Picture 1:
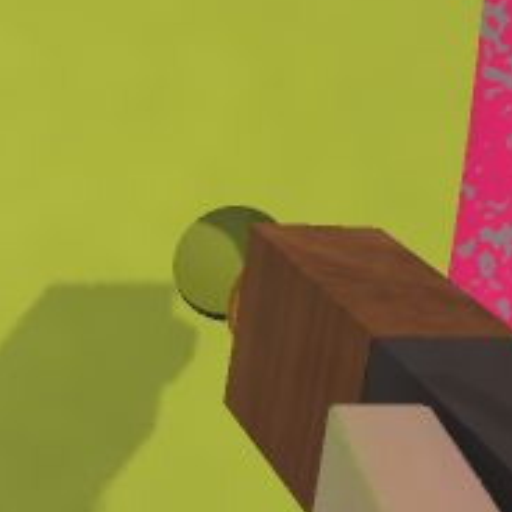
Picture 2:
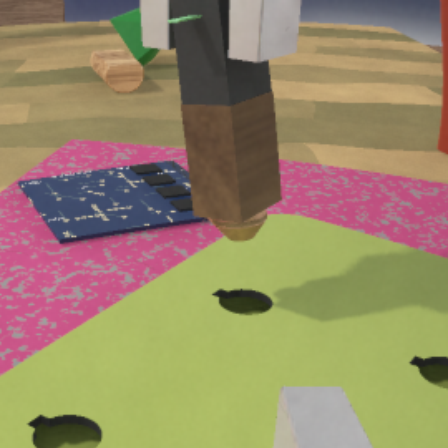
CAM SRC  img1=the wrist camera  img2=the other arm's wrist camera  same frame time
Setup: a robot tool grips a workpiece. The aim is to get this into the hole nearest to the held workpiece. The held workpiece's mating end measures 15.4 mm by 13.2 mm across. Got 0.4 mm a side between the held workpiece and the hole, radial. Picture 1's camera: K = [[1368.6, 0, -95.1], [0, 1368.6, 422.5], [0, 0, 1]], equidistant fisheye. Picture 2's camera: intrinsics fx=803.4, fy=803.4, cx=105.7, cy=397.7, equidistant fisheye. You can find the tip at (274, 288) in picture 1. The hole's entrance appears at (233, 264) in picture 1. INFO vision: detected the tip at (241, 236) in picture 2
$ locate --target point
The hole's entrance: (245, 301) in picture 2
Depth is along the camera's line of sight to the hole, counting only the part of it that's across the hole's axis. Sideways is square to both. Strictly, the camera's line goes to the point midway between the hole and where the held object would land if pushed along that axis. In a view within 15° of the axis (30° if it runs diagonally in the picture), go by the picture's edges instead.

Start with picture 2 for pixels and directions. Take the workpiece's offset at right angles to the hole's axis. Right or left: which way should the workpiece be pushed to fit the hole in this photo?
It should be pushed to the right.

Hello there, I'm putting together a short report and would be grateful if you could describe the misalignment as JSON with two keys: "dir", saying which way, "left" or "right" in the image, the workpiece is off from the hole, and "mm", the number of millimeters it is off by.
{"dir": "left", "mm": 2.1}

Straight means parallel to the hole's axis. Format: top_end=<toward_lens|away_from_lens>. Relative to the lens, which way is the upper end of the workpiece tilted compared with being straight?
top_end=away_from_lens

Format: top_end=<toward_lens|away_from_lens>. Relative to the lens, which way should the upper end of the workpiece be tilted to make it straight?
top_end=toward_lens

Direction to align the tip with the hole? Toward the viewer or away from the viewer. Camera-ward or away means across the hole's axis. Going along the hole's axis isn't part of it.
Away

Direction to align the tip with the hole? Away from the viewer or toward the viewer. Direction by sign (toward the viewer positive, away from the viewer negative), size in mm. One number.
-4.3

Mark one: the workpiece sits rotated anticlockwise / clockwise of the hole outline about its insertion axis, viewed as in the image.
clockwise
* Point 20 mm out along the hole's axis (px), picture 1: (271, 332)
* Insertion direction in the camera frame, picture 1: [0.02, -0.45, 0.89]
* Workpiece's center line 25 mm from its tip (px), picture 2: (231, 136)
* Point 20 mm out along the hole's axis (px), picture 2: (249, 230)
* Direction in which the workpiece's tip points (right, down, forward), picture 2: [0.15, 0.85, 0.51]
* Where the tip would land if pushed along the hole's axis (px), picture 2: (237, 308)
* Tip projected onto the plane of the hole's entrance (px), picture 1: (235, 225)
